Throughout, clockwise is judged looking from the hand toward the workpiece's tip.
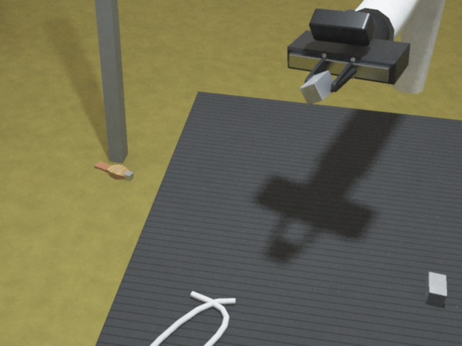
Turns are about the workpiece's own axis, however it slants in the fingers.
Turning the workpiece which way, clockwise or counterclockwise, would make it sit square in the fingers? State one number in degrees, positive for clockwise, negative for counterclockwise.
-29
